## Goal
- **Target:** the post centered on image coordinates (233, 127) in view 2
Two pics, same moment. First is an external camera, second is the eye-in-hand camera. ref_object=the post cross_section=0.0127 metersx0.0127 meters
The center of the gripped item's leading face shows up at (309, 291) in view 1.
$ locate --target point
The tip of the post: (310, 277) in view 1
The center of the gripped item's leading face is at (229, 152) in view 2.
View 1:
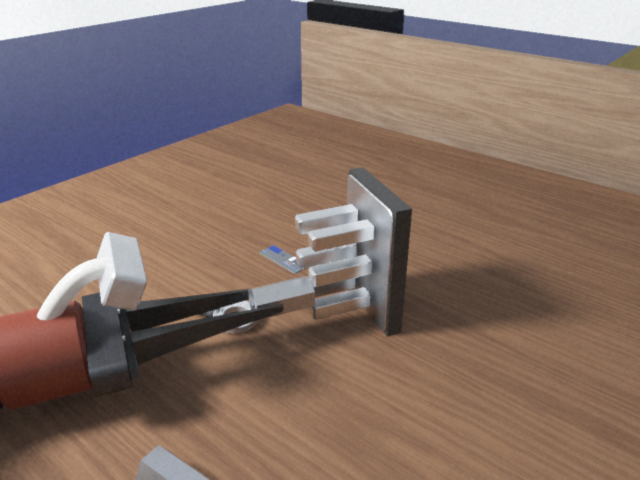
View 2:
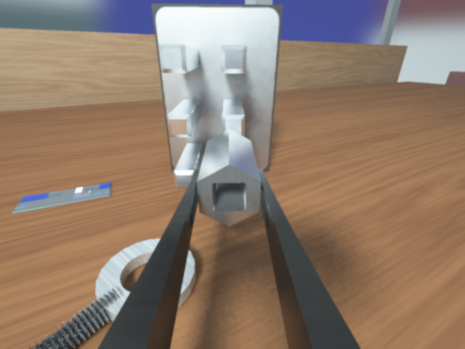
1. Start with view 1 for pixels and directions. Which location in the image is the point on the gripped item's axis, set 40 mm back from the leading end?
(263, 302)
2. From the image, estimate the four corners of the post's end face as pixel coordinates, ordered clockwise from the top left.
(308, 268), (312, 275), (313, 286), (308, 279)
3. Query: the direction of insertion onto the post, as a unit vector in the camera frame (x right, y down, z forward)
[0.93, -0.19, 0.33]
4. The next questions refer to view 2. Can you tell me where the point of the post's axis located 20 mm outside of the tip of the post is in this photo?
(234, 138)
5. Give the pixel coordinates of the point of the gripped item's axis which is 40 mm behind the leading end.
(229, 186)
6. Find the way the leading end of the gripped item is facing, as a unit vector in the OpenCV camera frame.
[-0.01, -0.45, 0.90]
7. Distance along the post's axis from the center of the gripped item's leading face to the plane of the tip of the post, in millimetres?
0.2 mm
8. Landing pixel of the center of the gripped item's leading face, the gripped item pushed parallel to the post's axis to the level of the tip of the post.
(229, 152)
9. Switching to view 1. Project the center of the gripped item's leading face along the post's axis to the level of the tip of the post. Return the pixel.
(309, 291)
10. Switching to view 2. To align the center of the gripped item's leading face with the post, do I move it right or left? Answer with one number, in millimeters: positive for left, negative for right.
-2.6
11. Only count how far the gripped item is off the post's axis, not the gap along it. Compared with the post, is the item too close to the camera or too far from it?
Too far
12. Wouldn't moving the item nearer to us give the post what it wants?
Yes
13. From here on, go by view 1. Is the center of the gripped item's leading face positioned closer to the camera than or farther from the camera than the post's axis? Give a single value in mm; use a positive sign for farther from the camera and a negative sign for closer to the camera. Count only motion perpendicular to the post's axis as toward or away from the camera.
+10.6
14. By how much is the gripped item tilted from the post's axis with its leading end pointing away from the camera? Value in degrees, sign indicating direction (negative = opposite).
0.0
